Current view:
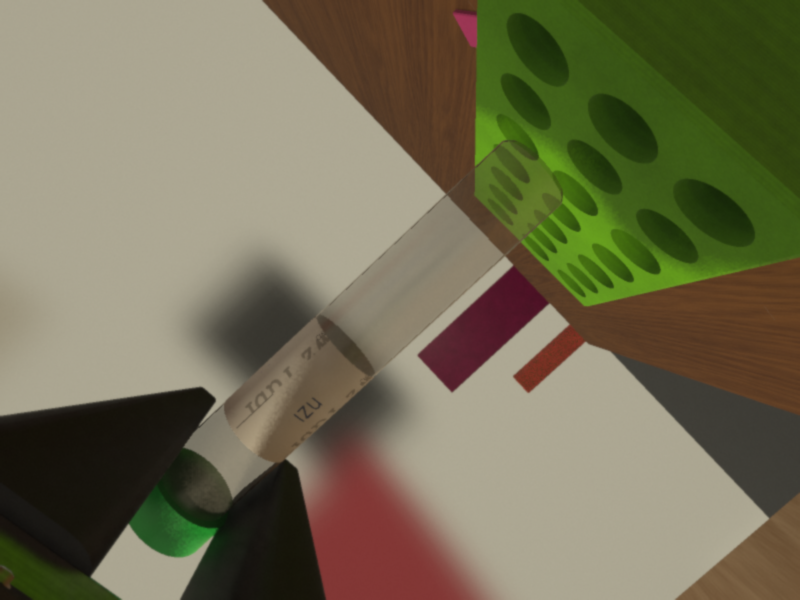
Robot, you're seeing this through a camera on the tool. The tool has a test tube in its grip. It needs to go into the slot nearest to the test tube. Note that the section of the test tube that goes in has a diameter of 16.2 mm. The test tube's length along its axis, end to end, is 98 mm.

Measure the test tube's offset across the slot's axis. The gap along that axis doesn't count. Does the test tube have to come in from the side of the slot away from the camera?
No

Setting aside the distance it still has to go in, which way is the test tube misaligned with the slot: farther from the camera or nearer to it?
Nearer

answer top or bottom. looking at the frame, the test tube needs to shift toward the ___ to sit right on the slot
bottom

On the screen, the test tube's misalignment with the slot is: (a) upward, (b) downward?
(a) upward
